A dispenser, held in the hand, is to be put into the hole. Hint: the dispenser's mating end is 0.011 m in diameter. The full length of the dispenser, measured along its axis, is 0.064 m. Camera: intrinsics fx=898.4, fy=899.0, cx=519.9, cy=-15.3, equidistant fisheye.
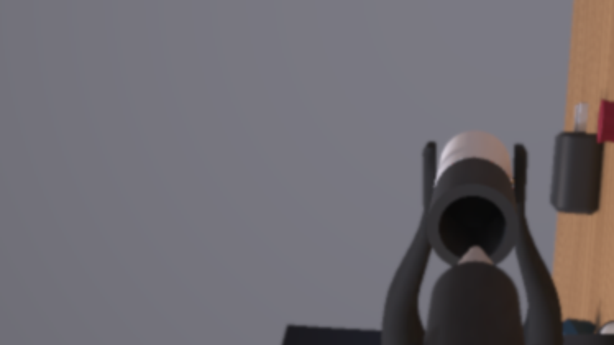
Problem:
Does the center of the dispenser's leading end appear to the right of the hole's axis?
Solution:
yes
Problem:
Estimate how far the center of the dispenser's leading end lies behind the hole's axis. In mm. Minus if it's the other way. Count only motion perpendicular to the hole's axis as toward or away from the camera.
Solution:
0
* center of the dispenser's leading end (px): (475, 252)
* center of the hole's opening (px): (472, 228)
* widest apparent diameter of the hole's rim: 69 px
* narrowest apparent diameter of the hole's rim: 65 px
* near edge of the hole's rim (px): (473, 195)
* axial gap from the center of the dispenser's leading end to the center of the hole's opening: 15 mm
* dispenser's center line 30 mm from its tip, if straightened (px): (474, 319)
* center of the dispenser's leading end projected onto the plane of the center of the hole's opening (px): (476, 228)
